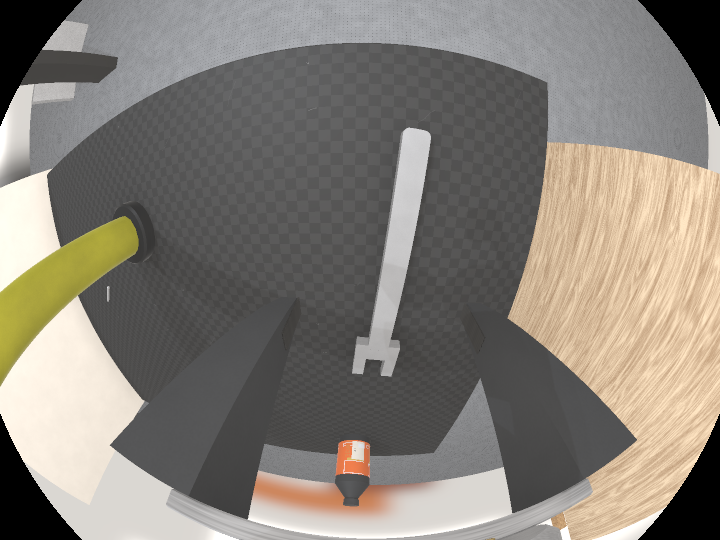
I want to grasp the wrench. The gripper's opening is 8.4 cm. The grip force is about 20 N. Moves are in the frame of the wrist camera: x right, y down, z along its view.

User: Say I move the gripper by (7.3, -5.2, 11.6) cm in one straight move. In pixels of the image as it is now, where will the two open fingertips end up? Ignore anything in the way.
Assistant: (403, 236) and (479, 241)

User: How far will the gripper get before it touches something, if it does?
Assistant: About 13.0 cm

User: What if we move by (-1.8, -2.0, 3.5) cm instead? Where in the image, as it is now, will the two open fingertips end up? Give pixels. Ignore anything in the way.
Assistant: (287, 267) and (415, 271)

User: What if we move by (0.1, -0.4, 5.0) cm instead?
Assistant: (318, 289) and (435, 293)

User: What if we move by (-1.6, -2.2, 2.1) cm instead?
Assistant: (283, 263) and (424, 268)

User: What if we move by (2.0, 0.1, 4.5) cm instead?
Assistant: (345, 298) and (462, 300)

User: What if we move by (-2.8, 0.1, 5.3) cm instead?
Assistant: (282, 295) and (395, 300)

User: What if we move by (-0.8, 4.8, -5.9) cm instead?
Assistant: (250, 457) and (486, 461)

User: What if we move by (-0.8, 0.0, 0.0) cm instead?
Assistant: (285, 305) and (448, 311)

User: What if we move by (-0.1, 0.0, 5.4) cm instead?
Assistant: (316, 294) and (430, 298)
